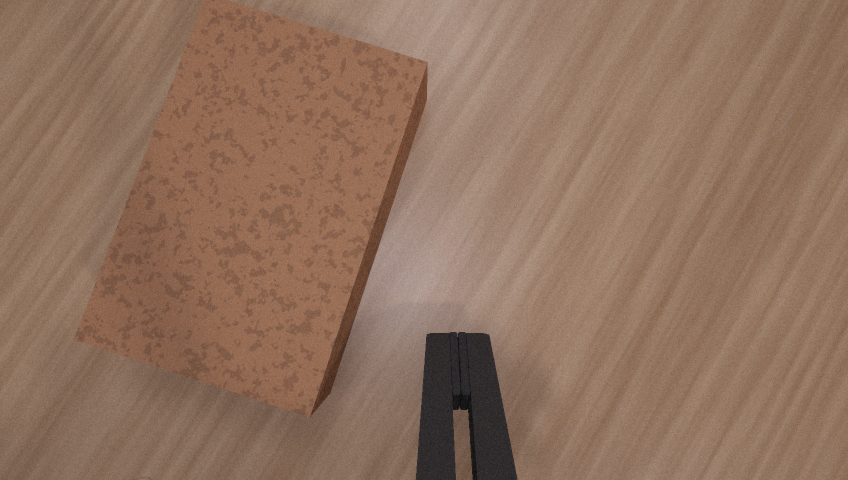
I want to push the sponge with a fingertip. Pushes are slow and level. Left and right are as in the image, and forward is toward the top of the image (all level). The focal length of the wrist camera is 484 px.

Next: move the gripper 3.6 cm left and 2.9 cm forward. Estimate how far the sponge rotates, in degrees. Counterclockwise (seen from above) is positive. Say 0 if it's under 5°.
0

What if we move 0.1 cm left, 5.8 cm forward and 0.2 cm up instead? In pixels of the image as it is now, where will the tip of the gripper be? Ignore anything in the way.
(453, 139)
